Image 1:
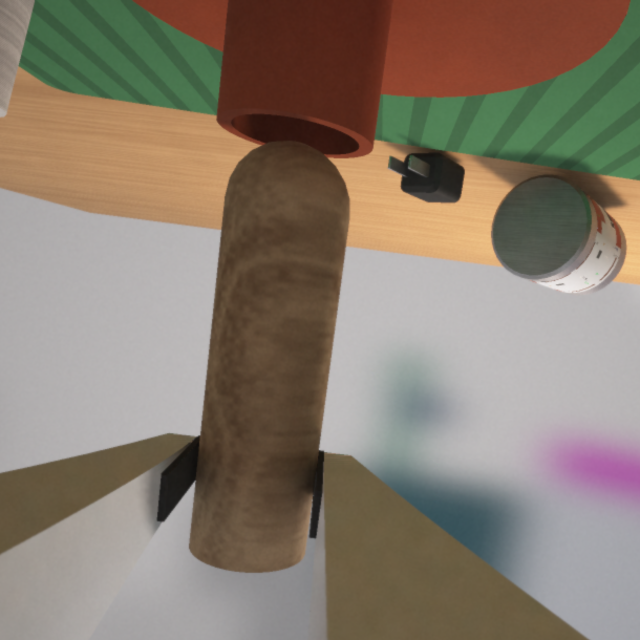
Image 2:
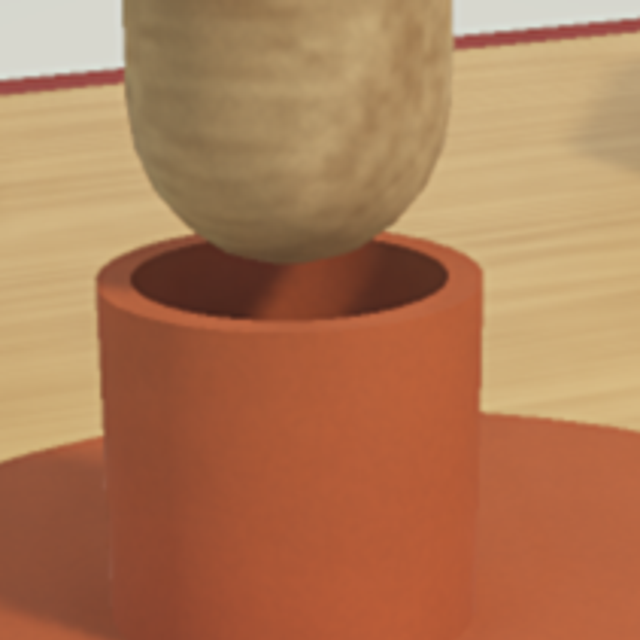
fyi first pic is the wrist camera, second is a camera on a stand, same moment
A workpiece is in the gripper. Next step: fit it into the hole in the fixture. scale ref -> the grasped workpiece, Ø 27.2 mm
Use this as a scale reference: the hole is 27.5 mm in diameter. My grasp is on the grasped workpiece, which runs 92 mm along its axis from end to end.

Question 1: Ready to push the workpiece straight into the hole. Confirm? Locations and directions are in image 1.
Yes. It's lined up and straight, so guide it straight in.
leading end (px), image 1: [295, 144]
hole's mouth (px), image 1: [296, 136]
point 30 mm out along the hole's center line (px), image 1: [279, 276]
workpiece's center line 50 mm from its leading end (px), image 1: [268, 372]
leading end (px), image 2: [290, 255]
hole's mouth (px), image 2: [289, 275]
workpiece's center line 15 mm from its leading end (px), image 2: [288, 76]
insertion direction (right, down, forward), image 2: [0.01, 0.89, 0.45]
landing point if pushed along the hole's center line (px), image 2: [291, 275]
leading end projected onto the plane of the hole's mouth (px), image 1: [296, 136]
